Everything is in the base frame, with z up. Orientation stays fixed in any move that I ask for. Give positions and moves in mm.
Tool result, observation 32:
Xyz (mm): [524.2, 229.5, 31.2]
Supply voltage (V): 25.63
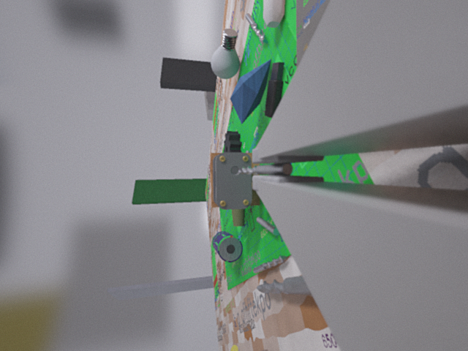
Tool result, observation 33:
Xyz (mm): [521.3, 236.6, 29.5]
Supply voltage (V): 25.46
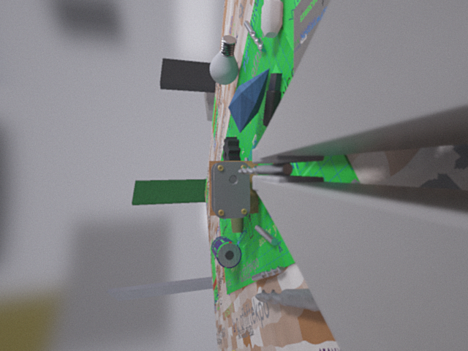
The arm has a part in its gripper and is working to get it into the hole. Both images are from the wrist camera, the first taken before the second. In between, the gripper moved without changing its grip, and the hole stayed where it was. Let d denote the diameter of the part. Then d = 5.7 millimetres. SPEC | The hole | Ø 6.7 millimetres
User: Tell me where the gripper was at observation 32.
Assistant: [524.2, 229.5, 31.2]

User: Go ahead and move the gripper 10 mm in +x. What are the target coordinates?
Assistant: [531.3, 236.6, 29.5]
